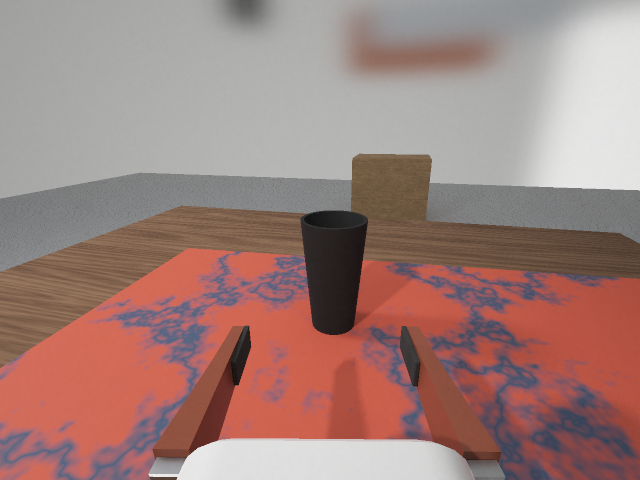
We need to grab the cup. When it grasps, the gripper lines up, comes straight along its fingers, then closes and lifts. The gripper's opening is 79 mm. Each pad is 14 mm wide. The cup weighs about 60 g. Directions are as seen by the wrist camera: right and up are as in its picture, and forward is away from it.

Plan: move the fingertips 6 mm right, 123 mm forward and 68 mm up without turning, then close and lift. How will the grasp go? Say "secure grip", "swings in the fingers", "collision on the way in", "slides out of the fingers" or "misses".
secure grip

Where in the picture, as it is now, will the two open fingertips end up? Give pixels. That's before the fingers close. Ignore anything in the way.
(286, 220) and (373, 220)

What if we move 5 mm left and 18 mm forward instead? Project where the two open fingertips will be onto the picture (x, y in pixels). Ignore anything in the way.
(247, 327) and (383, 327)

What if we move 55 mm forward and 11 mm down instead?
(267, 328) and (380, 329)
